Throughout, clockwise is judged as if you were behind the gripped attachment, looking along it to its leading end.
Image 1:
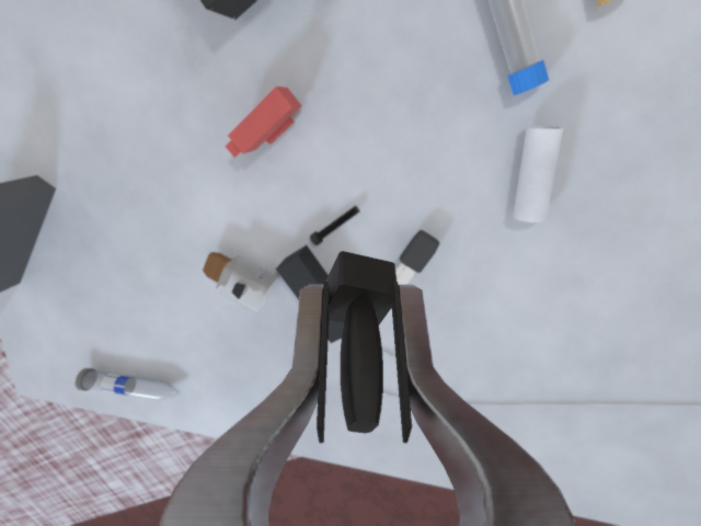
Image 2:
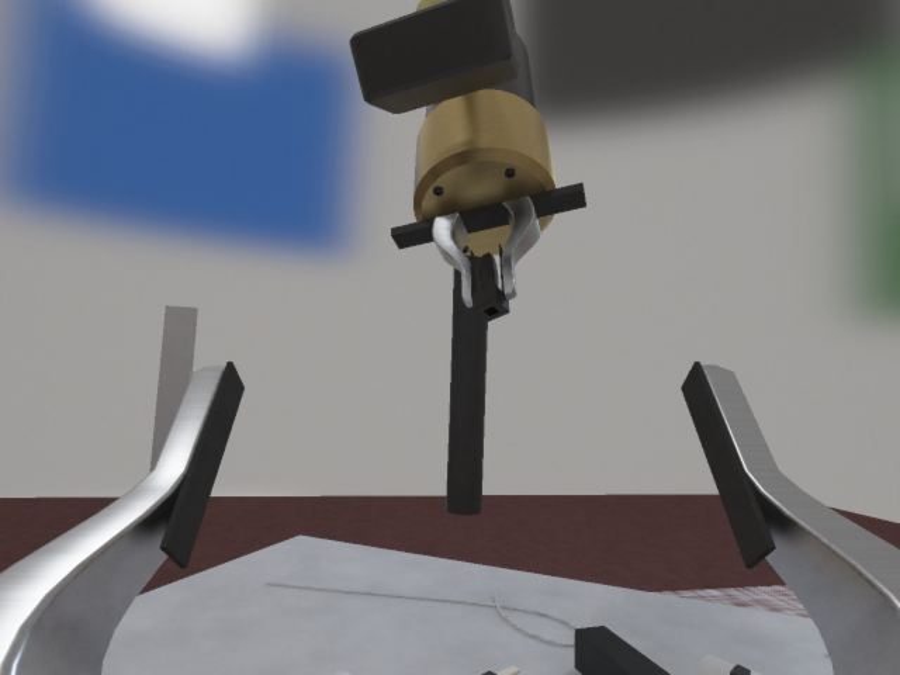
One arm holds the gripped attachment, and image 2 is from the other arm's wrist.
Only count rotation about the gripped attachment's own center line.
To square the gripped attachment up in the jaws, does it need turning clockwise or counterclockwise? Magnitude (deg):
counterclockwise, 19 deg

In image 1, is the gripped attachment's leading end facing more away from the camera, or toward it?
away
